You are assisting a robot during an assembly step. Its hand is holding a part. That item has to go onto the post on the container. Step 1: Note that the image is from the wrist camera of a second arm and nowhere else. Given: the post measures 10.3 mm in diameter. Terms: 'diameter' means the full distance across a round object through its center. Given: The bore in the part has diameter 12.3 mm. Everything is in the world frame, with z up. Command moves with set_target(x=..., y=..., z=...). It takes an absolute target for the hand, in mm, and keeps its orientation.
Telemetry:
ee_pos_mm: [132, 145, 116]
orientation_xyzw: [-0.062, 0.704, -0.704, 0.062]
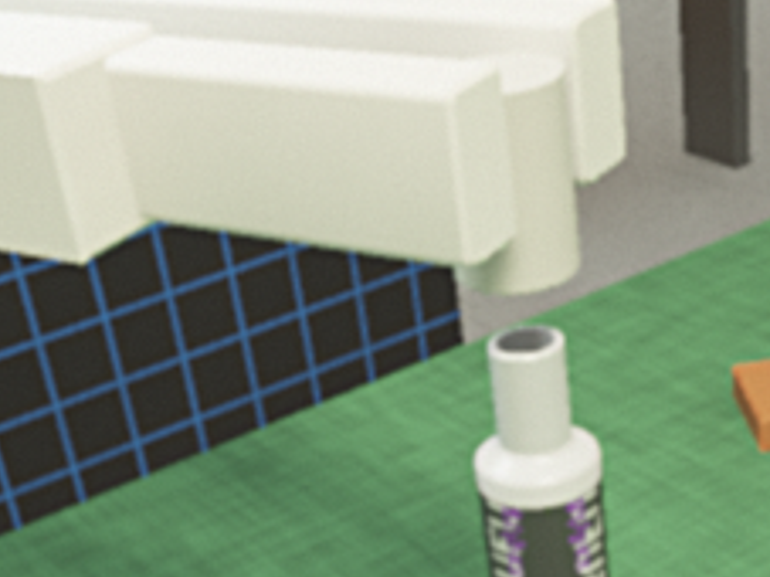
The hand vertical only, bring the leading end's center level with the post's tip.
set_target(x=132, y=145, z=105)
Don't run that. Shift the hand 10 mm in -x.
set_target(x=122, y=145, z=116)
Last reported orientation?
[-0.062, 0.704, -0.704, 0.062]
